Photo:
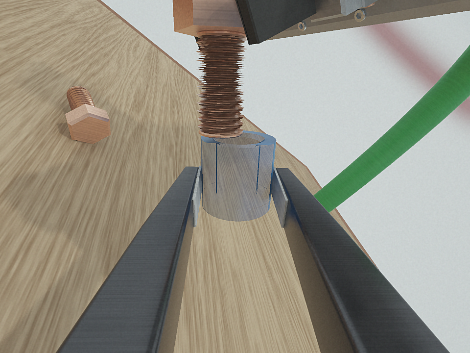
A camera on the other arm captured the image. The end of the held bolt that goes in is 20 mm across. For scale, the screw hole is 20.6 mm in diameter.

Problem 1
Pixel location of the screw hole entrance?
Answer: [238, 137]
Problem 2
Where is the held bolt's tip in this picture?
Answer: [220, 133]
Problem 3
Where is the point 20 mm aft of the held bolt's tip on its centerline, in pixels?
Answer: [221, 85]
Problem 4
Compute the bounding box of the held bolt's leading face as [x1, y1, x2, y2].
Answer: [199, 129, 241, 138]
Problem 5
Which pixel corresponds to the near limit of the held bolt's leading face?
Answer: [219, 138]
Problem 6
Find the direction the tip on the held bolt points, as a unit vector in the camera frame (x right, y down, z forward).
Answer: [-0.03, 0.93, 0.37]
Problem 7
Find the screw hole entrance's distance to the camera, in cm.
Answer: 11.7 cm
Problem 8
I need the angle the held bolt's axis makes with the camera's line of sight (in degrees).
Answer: 77.6
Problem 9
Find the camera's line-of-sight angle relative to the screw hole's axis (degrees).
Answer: 76.9
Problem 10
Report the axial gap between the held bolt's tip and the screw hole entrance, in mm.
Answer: 3
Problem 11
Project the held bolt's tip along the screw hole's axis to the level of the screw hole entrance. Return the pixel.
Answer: [220, 139]
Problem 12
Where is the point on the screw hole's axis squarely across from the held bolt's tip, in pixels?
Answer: [238, 132]
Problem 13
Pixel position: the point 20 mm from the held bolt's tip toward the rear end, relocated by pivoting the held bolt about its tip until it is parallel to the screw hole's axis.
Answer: [221, 85]
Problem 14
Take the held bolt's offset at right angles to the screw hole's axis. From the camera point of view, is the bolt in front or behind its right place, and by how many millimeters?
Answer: In front, 4 mm
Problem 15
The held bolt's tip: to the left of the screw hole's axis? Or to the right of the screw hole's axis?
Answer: left
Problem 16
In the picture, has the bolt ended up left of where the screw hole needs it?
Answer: Yes
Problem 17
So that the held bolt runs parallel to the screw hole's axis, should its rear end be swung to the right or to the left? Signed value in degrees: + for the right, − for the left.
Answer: 0.0
